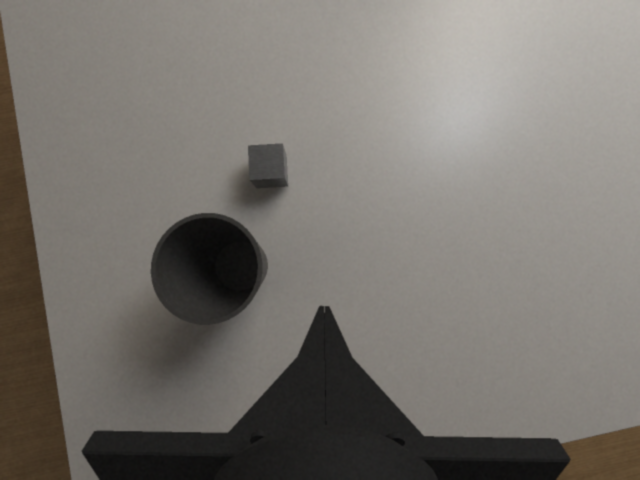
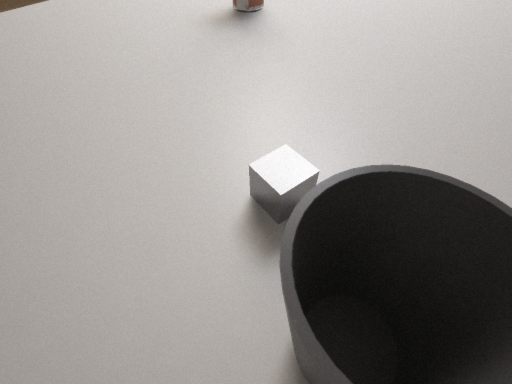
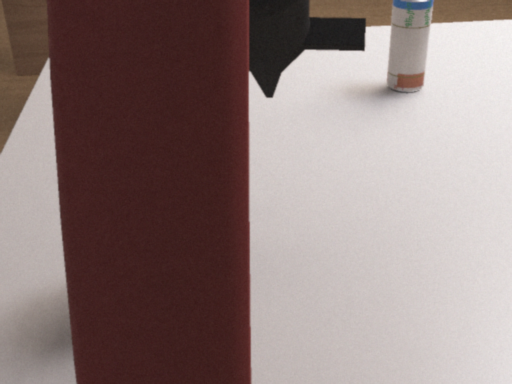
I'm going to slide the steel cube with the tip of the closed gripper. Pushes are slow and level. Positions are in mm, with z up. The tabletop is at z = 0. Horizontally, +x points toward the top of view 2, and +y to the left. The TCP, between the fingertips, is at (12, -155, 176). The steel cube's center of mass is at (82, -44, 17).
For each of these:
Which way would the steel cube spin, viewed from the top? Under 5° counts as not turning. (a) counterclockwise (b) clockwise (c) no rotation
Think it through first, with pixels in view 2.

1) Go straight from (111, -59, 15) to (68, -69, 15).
Center of mass: (282, 184)
Path: (299, 158) to (319, 199)
Looking along the push, its line passes 22 mm left of the center of mass.
Pushing on the left turns it clockwise.
Answer: b
